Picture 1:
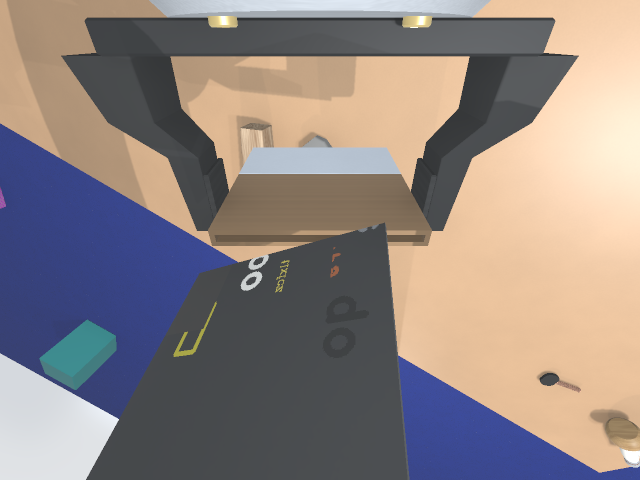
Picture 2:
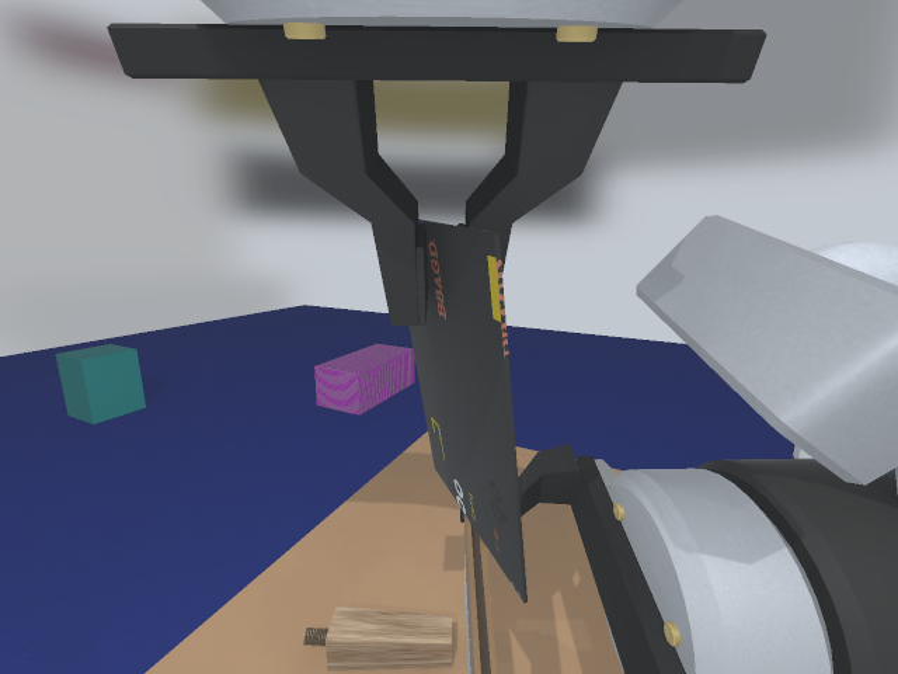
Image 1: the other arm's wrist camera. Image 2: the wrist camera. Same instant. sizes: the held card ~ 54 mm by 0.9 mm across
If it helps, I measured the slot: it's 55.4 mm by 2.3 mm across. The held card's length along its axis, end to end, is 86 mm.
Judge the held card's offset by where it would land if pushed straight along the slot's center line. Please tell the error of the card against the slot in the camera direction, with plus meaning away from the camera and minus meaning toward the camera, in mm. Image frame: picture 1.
+2.0 mm

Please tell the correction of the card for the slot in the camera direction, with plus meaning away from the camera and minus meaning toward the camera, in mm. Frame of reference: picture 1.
-2.0 mm

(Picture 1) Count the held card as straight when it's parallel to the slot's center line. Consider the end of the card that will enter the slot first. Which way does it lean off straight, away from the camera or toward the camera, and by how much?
Toward the camera, 7°

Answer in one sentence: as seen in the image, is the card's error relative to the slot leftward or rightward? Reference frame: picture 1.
Its error is leftward.

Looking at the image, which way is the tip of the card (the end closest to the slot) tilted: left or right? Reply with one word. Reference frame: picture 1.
right

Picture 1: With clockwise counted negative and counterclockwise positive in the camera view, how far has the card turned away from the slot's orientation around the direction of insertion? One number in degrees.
+25°

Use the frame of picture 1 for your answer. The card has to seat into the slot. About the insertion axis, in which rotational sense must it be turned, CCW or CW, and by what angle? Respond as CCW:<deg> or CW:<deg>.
CW:25

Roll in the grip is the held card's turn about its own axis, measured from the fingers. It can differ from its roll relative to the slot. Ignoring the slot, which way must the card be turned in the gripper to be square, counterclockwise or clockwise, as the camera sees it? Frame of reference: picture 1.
It must be turned clockwise in the gripper.

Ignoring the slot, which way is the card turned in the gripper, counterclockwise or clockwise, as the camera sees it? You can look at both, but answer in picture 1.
It's turned counterclockwise in the gripper.
